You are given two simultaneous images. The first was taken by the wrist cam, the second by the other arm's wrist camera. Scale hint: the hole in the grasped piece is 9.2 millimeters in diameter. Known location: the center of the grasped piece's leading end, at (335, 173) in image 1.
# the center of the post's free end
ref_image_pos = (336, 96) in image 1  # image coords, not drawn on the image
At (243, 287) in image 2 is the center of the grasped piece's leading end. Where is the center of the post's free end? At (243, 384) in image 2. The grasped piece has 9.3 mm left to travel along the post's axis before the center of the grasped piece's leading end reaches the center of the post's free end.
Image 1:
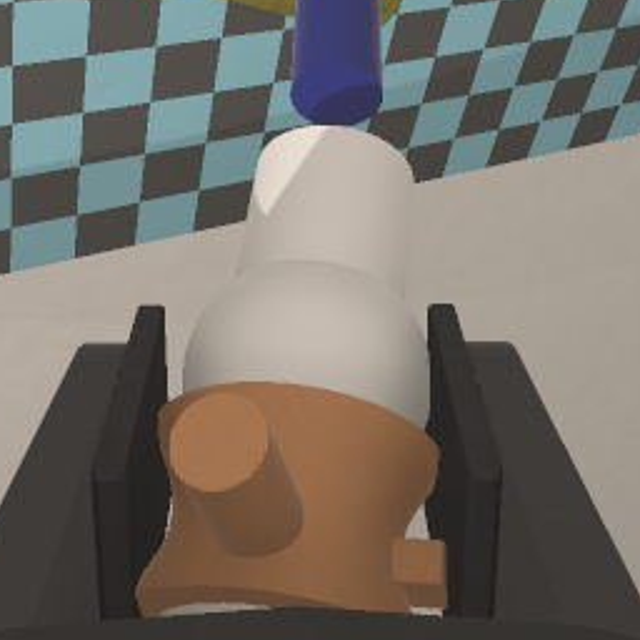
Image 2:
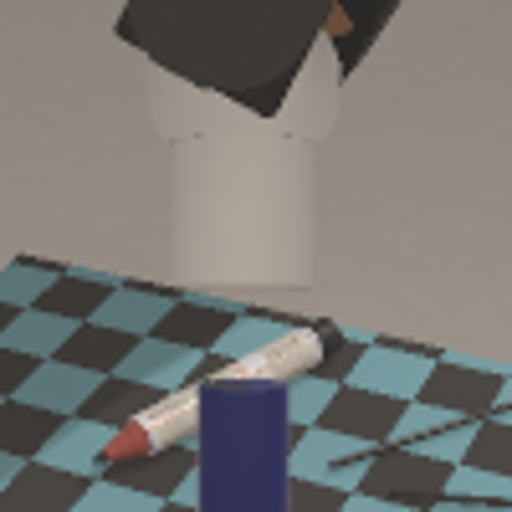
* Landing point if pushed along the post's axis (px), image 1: (336, 96)
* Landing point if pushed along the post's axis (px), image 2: (243, 384)
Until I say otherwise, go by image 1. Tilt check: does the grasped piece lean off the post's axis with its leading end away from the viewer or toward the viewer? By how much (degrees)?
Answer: 1 degree toward
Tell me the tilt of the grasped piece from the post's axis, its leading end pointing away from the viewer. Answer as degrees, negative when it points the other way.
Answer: -1
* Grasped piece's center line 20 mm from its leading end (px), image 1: (306, 384)
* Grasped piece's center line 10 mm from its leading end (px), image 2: (243, 182)
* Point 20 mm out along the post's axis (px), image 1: (333, 276)
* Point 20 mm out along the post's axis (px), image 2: (243, 175)
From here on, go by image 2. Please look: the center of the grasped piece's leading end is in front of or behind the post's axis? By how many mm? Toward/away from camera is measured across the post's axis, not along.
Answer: 0.0 mm
